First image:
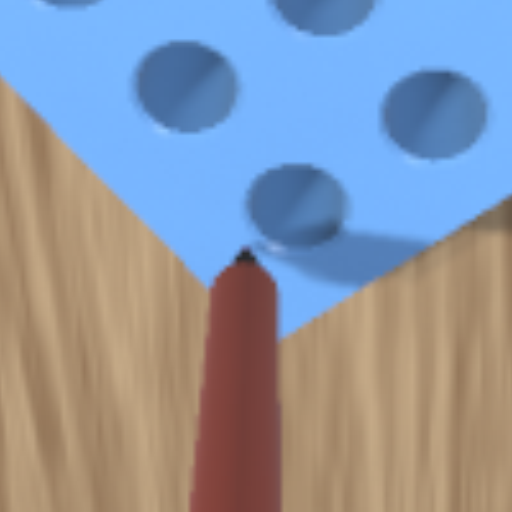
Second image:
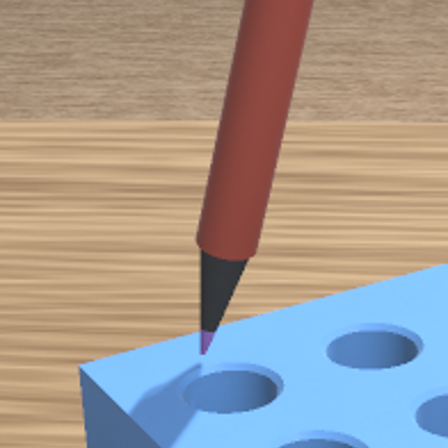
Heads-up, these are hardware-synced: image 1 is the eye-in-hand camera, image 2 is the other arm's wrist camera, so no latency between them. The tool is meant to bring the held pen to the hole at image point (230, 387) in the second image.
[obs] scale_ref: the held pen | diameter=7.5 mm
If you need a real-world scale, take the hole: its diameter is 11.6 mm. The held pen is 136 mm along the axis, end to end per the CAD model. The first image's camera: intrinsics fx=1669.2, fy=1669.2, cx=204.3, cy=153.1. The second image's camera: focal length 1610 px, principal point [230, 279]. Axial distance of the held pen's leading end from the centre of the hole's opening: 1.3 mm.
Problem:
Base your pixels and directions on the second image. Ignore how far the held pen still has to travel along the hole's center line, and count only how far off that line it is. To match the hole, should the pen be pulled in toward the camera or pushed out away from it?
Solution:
Pulled in
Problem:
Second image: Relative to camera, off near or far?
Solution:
Far
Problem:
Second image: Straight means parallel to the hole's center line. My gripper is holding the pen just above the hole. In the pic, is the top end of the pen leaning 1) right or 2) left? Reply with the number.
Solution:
1
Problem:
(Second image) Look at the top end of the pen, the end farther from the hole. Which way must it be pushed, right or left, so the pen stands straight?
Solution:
Left
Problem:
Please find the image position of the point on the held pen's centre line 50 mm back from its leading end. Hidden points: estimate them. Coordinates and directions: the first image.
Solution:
[239, 425]
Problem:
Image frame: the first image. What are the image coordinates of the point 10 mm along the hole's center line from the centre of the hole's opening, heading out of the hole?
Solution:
[293, 257]
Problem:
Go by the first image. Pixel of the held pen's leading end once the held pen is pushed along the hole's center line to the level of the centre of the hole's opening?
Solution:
[246, 242]
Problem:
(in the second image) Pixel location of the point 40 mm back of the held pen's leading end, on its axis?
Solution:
[266, 61]
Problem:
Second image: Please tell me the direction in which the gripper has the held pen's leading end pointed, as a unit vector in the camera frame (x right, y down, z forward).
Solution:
[-0.19, 0.85, 0.50]
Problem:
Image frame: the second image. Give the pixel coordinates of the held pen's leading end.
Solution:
[202, 353]
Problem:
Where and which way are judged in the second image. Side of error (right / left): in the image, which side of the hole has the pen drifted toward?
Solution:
Left
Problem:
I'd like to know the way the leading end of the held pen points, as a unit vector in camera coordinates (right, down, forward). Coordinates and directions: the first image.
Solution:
[0.04, -0.27, 0.96]
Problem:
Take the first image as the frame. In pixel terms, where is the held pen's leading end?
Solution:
[246, 248]
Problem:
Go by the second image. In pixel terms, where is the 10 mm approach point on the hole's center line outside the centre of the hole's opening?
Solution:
[225, 313]
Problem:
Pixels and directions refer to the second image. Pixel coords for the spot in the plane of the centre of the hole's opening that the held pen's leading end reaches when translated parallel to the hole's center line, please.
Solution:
[203, 362]
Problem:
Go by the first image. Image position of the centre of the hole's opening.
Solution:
[297, 210]
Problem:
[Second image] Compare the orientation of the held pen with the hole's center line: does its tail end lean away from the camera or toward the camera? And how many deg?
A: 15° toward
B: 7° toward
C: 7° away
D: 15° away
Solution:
B
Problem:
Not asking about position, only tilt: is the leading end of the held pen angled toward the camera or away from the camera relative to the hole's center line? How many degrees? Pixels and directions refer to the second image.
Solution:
away, 7°
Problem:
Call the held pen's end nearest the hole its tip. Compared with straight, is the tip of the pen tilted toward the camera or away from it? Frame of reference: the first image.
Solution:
The tip is tilted 15° away from the camera.
